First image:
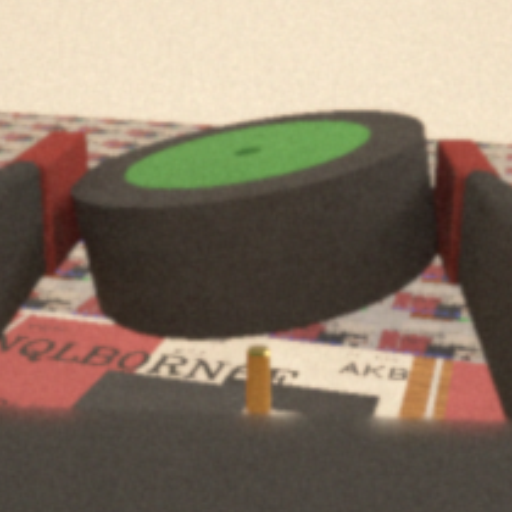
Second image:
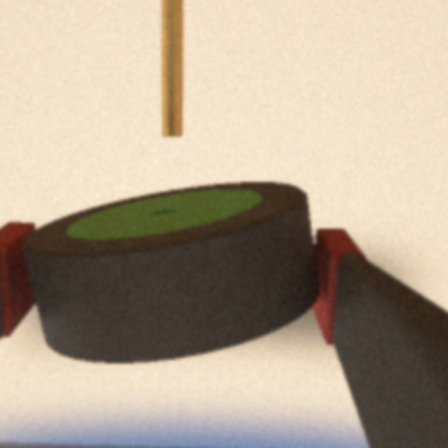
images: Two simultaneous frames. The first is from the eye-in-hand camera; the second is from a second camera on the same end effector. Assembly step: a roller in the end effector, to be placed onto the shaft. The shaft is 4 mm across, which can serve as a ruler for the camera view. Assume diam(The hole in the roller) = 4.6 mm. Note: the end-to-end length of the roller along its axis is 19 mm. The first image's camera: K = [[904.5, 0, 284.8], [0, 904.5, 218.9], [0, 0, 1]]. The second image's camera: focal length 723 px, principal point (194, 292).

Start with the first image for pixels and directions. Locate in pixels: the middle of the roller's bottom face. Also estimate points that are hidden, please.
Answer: (268, 267)

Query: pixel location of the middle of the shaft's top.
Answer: (258, 349)

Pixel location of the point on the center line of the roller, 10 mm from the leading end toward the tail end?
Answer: (257, 207)

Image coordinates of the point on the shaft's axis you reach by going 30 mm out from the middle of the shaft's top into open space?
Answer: (259, 167)

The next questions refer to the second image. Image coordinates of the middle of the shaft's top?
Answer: (172, 136)

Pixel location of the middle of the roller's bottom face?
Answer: (164, 211)

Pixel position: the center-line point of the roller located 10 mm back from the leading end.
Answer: (173, 262)

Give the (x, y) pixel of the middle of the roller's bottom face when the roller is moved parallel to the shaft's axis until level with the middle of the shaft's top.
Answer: (164, 136)

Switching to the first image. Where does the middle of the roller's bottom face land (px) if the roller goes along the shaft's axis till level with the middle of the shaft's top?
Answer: (268, 348)

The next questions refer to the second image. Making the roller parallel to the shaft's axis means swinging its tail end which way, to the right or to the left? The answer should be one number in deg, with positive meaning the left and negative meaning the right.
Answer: 10.3

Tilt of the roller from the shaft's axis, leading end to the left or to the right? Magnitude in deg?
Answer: 10.3° left

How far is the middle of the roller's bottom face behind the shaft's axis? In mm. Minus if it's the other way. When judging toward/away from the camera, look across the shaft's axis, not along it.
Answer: 0.5

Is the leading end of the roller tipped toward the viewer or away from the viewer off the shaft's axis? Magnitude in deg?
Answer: 0.6° away

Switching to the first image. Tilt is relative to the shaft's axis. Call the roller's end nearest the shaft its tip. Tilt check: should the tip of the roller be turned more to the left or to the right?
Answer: left

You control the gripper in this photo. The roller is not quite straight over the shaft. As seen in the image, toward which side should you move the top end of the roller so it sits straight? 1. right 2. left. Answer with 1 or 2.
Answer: 1
